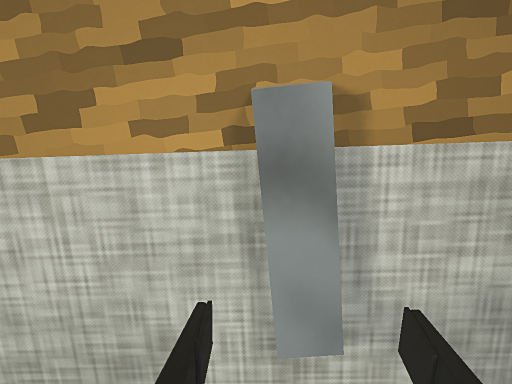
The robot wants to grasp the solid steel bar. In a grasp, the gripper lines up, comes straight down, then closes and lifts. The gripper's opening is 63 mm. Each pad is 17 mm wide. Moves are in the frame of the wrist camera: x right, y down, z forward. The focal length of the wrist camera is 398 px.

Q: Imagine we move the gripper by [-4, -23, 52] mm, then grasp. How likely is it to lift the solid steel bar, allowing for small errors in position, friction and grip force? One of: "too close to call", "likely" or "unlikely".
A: likely
